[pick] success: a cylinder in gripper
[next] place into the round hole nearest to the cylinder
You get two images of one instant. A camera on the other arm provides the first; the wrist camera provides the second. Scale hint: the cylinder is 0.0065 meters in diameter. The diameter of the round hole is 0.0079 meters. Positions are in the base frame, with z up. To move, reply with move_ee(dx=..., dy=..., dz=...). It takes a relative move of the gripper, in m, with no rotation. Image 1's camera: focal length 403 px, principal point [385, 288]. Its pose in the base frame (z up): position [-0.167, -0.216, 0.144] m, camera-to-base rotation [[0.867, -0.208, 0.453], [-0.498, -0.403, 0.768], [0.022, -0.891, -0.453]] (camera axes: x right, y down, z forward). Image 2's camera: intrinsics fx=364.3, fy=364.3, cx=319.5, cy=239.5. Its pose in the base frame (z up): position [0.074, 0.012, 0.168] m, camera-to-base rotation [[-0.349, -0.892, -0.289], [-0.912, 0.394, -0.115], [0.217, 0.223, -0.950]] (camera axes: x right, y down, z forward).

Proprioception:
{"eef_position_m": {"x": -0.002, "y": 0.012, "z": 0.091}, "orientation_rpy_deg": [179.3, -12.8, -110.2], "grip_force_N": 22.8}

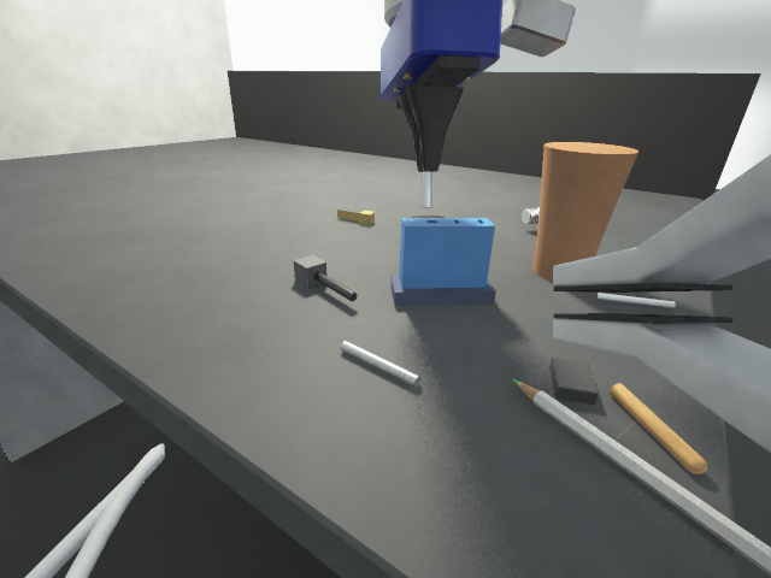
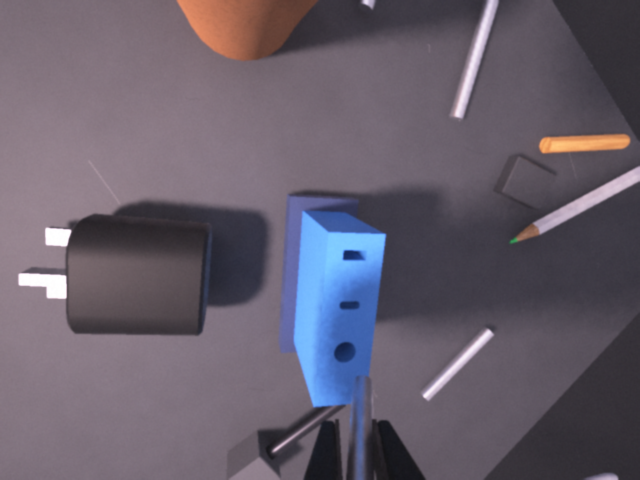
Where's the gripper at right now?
{"x": -0.002, "y": 0.012, "z": 0.091}
